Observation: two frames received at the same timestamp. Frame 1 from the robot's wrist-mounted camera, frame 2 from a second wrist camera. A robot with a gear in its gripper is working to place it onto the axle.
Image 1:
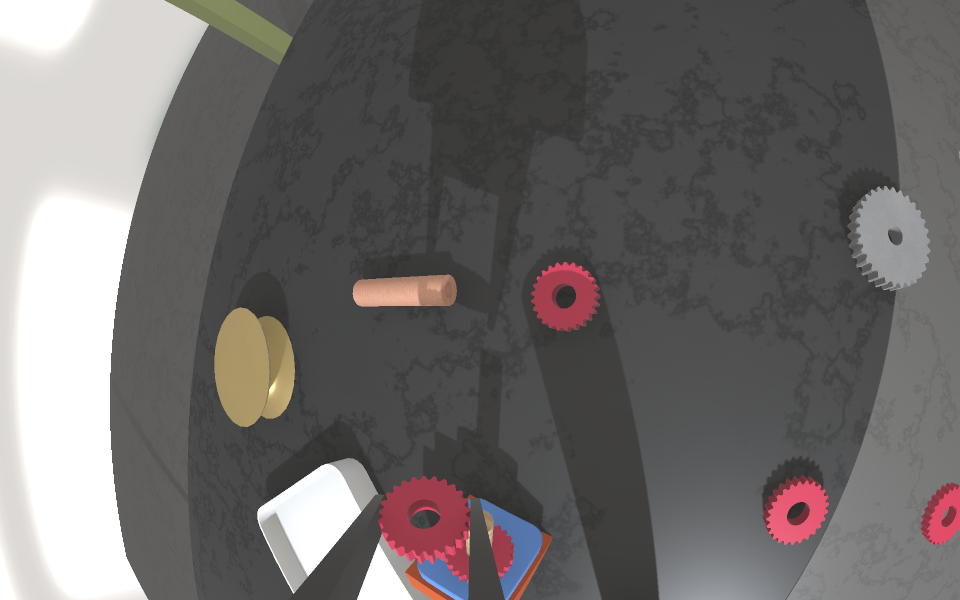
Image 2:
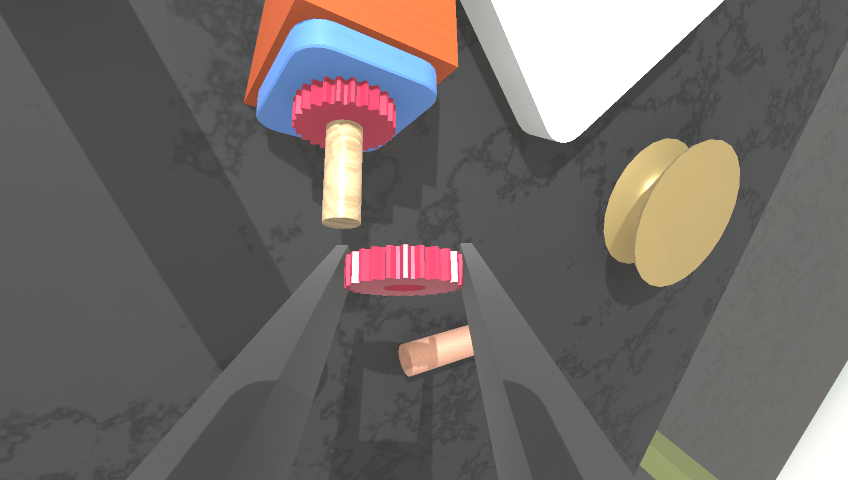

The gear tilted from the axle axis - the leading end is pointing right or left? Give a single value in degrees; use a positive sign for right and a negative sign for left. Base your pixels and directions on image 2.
0
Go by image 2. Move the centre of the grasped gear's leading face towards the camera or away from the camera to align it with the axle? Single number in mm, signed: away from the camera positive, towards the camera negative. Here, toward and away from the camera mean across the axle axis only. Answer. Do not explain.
9.6
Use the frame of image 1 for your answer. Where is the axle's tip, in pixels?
(479, 521)
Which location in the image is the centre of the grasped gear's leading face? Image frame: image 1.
(426, 523)
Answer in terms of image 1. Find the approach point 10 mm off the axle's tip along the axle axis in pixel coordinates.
(479, 511)
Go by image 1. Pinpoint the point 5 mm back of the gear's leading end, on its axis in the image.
(424, 517)
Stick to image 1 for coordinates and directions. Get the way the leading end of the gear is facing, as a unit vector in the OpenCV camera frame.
[0.00, 0.84, 0.54]
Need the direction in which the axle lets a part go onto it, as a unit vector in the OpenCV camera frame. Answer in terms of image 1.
[0.00, 0.84, 0.54]
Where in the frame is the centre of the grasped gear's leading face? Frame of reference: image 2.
(404, 258)
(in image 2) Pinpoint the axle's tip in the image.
(341, 223)
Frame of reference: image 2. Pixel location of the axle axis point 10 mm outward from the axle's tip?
(340, 254)
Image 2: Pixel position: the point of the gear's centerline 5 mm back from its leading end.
(404, 276)
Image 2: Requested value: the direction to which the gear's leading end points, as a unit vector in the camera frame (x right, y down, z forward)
[-0.02, -0.96, 0.26]
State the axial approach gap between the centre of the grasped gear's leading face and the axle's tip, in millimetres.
13.3 mm
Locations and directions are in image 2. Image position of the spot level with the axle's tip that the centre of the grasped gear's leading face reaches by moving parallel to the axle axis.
(404, 215)
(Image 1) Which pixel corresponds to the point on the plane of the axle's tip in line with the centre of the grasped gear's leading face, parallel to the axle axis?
(429, 536)
